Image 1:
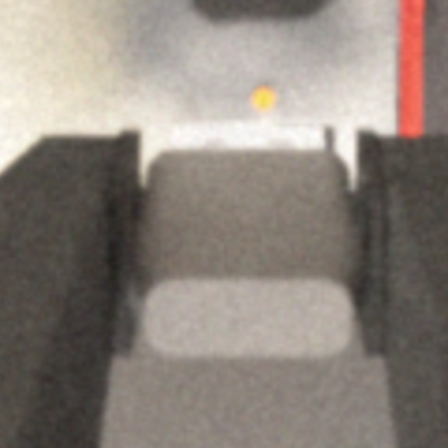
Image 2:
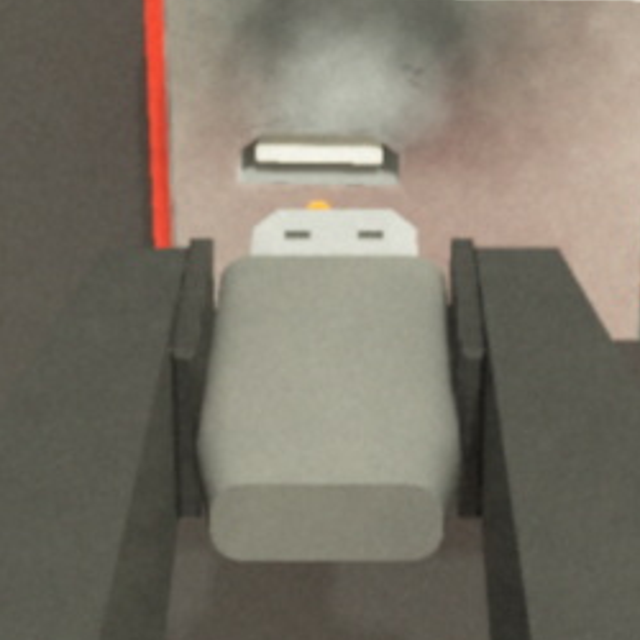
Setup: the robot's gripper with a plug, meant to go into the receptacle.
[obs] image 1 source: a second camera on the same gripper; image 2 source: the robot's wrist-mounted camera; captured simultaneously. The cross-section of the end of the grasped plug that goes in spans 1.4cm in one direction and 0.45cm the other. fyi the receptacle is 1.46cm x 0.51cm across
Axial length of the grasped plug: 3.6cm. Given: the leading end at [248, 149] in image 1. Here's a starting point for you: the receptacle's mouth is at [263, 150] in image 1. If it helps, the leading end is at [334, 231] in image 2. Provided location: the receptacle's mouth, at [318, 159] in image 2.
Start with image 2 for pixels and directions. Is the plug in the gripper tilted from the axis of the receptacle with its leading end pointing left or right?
left
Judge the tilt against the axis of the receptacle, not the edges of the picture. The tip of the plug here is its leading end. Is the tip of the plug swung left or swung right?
It's swung left.
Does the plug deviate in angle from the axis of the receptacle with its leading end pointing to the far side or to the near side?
far side
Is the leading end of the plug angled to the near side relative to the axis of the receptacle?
no
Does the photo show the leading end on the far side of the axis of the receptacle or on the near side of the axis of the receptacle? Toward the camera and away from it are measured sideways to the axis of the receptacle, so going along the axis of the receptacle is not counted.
far side
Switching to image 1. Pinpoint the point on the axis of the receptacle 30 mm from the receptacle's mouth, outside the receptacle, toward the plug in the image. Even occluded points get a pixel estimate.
[279, 268]
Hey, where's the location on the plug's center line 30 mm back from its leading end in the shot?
[248, 283]
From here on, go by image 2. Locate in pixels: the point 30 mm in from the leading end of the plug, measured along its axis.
[328, 461]
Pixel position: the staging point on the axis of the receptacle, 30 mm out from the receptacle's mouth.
[295, 372]
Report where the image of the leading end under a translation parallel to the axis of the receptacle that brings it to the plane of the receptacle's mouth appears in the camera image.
[338, 185]
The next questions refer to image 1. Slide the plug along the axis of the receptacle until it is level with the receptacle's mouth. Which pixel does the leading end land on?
[245, 125]
